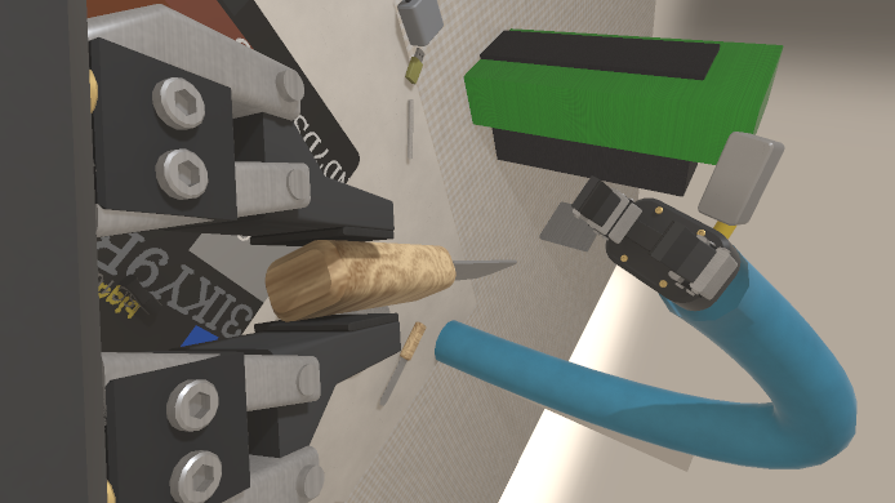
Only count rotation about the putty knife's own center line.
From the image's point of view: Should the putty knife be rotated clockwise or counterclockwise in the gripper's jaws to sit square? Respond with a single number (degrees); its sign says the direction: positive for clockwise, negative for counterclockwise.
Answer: 17.6
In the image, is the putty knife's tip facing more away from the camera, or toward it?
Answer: Away
